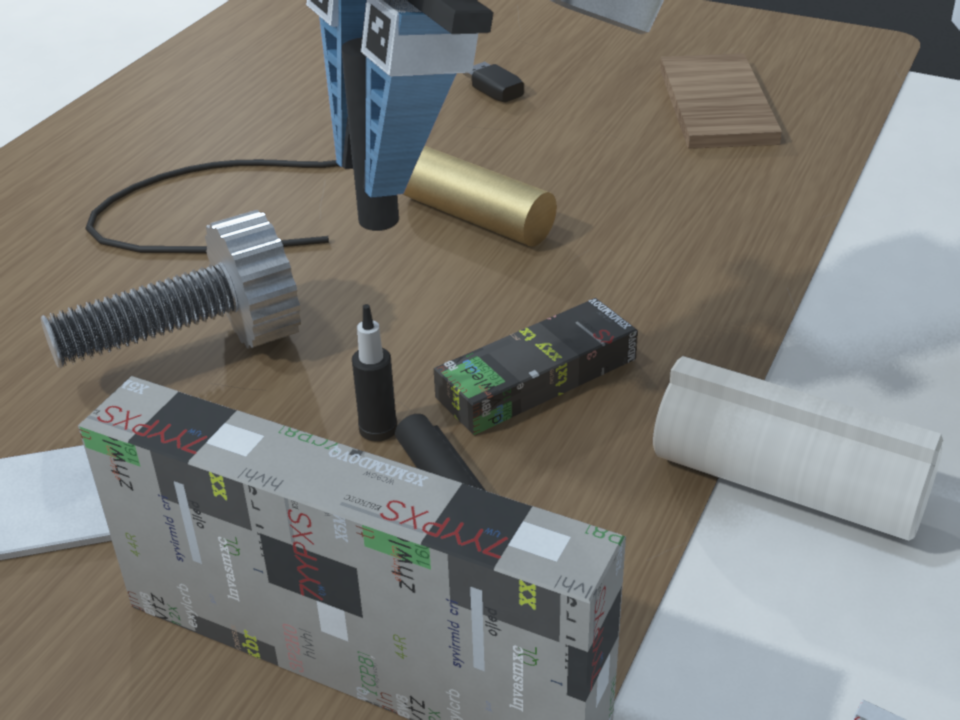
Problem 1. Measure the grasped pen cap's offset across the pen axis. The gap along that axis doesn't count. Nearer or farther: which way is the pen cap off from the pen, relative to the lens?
Farther
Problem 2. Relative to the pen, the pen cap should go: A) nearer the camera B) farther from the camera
A
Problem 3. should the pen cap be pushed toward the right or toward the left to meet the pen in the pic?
toward the left
